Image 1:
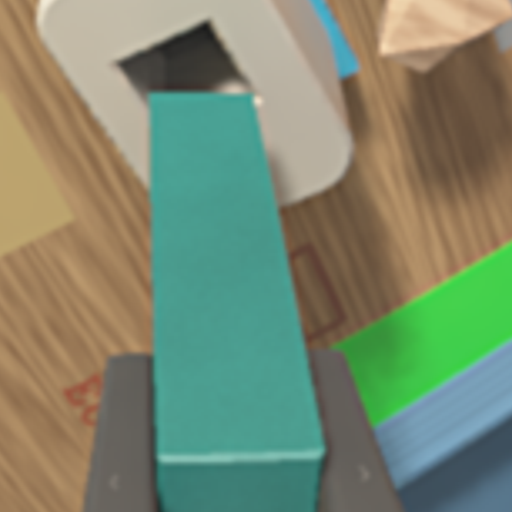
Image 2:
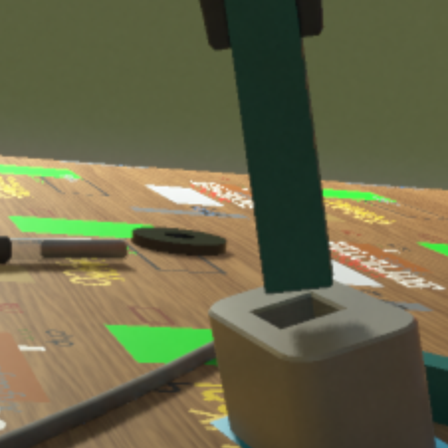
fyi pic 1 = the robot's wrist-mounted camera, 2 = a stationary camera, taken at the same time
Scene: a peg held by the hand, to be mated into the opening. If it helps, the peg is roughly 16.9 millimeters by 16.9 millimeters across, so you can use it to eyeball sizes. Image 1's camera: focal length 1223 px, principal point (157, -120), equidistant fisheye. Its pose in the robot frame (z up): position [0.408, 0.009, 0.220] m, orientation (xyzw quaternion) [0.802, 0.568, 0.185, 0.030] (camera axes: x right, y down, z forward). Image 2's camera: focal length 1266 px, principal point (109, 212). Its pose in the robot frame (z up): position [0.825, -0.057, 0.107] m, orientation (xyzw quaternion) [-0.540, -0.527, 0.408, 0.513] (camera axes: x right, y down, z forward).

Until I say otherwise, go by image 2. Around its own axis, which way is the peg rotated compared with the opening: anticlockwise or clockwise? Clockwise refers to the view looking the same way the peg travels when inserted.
clockwise

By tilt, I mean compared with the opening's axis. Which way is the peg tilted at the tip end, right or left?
Left

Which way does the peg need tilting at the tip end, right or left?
Right

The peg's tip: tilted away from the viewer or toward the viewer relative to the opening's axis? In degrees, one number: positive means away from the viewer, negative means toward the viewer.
-8

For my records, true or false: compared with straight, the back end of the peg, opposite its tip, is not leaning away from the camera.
False

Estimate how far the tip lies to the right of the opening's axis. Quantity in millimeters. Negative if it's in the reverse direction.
1.9

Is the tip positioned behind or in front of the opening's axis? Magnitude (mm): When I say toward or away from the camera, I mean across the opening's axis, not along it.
in front, 5.4 mm

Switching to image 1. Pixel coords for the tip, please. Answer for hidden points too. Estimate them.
(200, 137)

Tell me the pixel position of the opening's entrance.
(186, 83)

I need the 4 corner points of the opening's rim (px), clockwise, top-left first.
(115, 66), (208, 23), (256, 100), (165, 139)

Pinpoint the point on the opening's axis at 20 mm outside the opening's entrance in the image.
(188, 154)

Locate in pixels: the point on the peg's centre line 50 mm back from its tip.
(218, 314)

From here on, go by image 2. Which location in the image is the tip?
(300, 285)

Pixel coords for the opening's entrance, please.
(297, 309)

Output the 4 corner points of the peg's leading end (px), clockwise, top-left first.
(271, 283), (331, 276), (330, 287), (267, 294)

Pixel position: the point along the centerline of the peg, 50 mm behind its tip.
(274, 91)

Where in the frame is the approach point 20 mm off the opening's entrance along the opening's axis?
(284, 237)

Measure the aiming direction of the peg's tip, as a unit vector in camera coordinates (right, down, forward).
[0.15, 0.98, 0.10]

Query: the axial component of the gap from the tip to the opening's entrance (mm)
8.4 mm

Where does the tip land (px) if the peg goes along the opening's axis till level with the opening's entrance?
(305, 315)

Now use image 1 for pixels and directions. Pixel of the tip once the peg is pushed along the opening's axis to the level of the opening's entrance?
(199, 108)

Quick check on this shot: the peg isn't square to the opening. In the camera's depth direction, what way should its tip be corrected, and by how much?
Toward the camera, 8°
